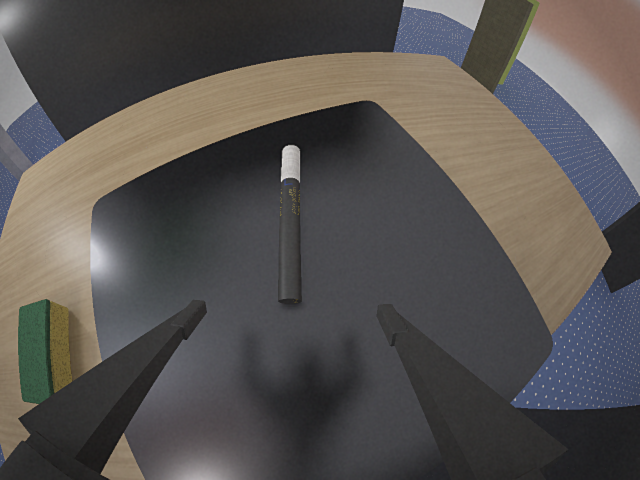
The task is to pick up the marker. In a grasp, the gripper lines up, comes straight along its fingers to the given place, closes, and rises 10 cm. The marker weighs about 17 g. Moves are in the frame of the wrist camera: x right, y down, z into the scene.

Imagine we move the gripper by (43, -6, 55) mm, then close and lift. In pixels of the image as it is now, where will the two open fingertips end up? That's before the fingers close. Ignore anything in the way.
(299, 280) and (417, 279)

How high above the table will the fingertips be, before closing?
12 mm

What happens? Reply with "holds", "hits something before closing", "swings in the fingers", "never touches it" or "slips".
hits something before closing
